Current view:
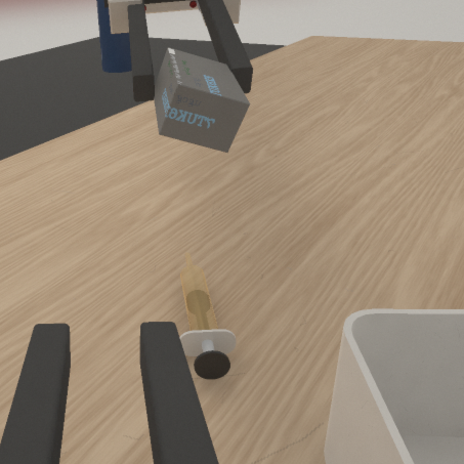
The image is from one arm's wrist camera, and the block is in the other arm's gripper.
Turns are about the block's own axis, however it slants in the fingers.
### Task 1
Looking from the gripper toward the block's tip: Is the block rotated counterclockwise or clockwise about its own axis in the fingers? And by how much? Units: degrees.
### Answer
Counterclockwise, 21 degrees
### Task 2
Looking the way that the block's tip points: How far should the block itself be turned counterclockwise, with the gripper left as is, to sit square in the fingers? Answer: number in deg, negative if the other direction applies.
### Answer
-21
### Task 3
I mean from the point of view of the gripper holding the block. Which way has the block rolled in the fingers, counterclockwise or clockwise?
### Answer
Counterclockwise
